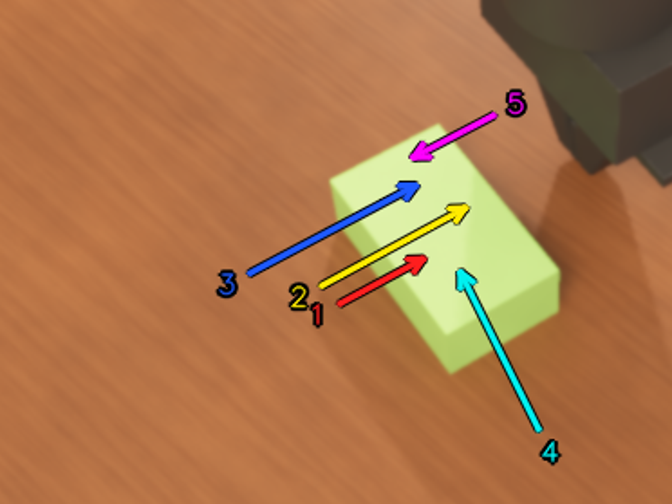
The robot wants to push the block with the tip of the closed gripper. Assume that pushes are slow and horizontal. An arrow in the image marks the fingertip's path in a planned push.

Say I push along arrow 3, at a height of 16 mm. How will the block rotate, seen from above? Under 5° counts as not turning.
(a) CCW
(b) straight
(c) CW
c

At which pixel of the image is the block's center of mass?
(444, 245)

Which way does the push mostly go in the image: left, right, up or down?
right

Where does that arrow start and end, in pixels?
From (249, 273) to (415, 185)
